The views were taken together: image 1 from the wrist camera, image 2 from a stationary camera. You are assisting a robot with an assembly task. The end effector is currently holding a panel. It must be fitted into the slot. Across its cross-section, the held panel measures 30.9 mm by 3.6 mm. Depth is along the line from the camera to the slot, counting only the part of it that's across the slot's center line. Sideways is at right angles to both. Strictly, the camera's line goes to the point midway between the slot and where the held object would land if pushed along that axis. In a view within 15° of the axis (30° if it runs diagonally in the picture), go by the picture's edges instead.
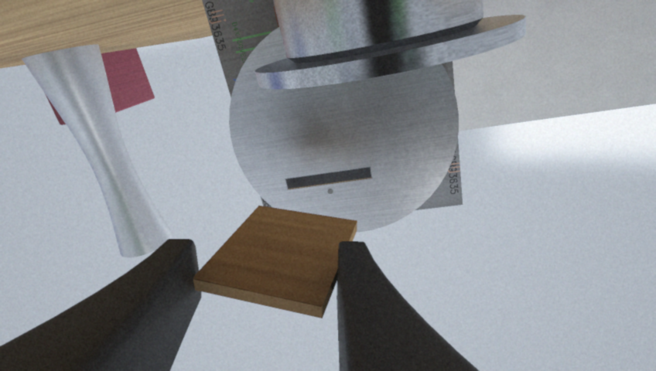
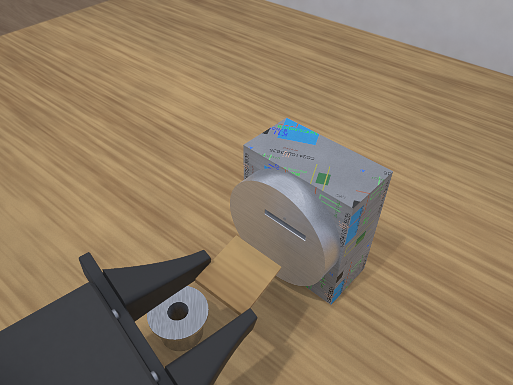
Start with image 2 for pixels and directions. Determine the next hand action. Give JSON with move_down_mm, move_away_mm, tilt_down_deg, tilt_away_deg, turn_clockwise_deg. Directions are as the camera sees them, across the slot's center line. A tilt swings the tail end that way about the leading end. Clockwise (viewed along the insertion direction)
{"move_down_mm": -2.5, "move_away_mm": 2.3, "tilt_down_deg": -8, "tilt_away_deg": 4, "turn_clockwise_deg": -13}
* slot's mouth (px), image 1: (327, 178)
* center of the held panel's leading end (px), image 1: (306, 217)
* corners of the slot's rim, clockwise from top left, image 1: (285, 179), (369, 167), (371, 177), (287, 189)
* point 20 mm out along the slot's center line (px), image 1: (319, 203)
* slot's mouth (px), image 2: (284, 224)
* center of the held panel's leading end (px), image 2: (258, 252)
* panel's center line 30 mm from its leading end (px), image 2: (225, 290)
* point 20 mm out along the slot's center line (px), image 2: (261, 243)
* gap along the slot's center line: 27 mm
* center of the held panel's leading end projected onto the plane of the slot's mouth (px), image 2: (288, 226)
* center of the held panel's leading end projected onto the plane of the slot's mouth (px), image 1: (319, 182)
